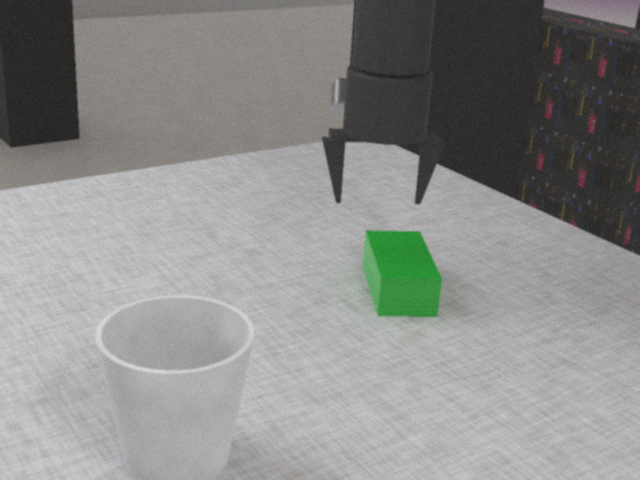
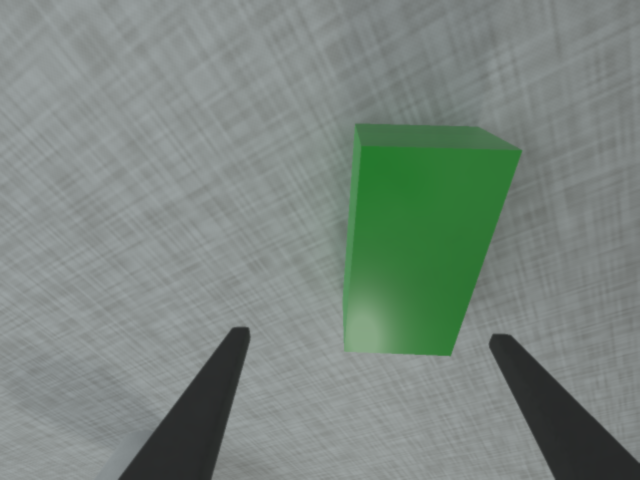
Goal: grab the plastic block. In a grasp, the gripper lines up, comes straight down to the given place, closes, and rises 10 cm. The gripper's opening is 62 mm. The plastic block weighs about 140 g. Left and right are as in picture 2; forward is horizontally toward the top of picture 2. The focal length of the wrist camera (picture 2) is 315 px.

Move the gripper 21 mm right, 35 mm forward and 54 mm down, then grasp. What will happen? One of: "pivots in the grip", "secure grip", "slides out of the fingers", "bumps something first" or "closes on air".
secure grip

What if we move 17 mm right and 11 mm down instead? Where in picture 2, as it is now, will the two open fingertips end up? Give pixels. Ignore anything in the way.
(316, 306) and (535, 311)

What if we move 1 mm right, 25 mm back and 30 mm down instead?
(276, 318) and (439, 322)

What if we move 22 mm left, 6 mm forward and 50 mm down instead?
(222, 221) and (381, 223)

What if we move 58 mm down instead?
(281, 227) and (431, 229)

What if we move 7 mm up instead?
(243, 355) and (503, 363)

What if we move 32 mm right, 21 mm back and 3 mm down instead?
(364, 377) and (574, 384)

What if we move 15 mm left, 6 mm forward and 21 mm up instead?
(144, 388) and (464, 399)

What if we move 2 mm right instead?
(258, 332) and (499, 339)
